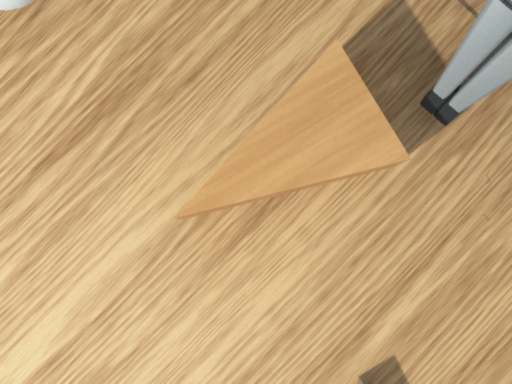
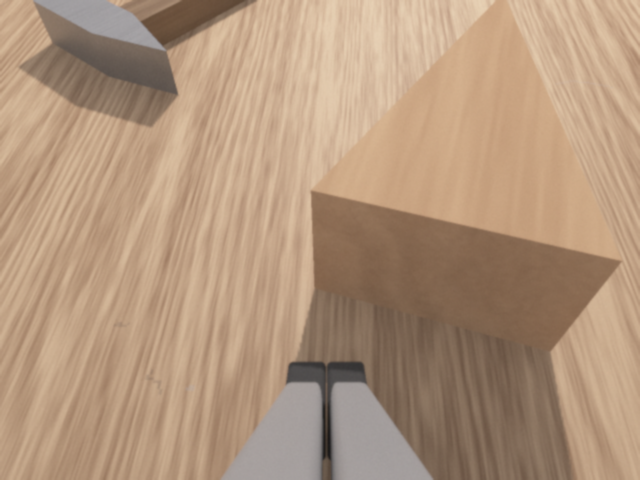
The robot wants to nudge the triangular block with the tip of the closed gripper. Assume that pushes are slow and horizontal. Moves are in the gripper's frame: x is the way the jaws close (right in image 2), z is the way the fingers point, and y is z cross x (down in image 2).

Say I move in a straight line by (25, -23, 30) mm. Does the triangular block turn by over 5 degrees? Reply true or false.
false
